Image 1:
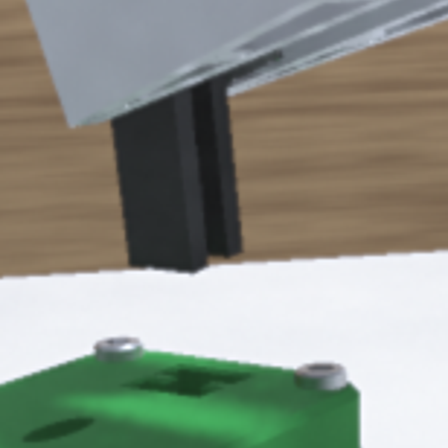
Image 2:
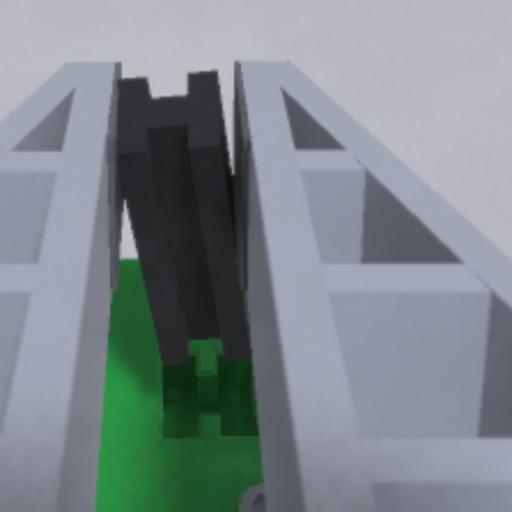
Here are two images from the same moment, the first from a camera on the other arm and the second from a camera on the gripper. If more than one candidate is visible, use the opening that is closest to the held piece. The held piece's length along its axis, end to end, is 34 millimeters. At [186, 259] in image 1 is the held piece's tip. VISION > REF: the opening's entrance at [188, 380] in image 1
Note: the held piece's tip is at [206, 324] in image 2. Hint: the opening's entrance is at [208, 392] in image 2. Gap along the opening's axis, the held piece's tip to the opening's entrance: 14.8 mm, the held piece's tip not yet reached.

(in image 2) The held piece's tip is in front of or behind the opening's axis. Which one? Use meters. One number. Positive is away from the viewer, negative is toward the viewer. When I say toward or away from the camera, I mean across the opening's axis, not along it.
-0.001

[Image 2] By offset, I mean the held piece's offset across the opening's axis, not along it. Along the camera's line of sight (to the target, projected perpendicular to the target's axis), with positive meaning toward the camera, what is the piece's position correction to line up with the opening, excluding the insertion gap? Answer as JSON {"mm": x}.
{"mm": -1}

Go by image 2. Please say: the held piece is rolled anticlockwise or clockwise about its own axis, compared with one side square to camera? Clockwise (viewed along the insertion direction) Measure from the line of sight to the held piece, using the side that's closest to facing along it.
Clockwise

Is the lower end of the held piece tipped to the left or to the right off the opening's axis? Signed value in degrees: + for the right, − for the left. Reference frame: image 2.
+6

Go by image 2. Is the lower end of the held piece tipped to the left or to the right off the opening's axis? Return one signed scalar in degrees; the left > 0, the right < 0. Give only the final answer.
-6

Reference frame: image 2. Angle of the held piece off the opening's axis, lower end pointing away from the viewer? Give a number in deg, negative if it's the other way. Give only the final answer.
+1
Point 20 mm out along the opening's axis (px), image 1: [179, 215]
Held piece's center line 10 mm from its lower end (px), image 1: [177, 175]
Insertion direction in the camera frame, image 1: [0.04, 0.94, 0.33]
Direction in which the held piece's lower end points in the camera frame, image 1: [0.09, 0.91, 0.41]
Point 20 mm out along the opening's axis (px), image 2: [206, 290]
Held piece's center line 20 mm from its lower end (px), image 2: [185, 209]
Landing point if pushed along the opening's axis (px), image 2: [207, 398]
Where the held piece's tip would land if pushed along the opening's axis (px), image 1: [193, 380]

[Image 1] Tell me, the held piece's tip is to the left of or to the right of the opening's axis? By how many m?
0.001 m right
